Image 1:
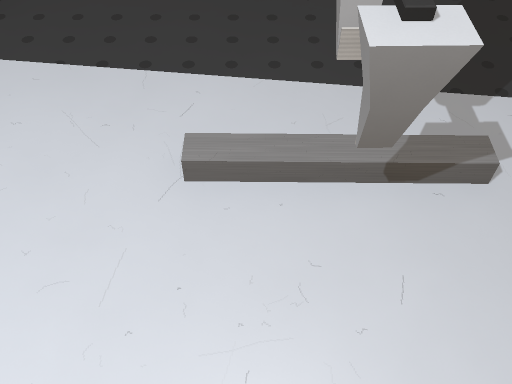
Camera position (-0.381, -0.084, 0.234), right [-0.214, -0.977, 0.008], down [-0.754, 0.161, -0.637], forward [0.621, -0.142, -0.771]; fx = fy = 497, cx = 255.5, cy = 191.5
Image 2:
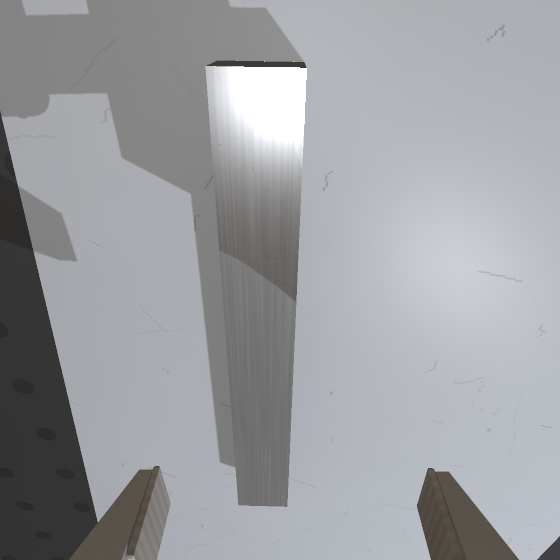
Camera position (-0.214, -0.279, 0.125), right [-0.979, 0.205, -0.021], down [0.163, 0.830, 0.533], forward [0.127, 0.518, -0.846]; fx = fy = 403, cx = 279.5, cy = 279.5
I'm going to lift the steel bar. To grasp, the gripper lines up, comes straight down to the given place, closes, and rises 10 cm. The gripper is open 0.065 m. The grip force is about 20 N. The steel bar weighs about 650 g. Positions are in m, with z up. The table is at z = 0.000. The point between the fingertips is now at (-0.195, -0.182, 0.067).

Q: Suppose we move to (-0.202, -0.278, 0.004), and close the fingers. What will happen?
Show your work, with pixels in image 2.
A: Open fingertips: (125, 43) and (374, 37)
Their height above the table: 0.004 m
Way in: clear.
The fingers overlap it by 0.015 m from their tips.
Width at the pads: 0.023 m
Once gripped, the pads press on it head-on.
Weight: about 650 g
Center of mass: (262, 345), 0.094 m horizontally from the middle of where it's gripped
That's more twist than the pads can resist.
Answer: It swings in the fingers, since they grip too far from its center of mass.
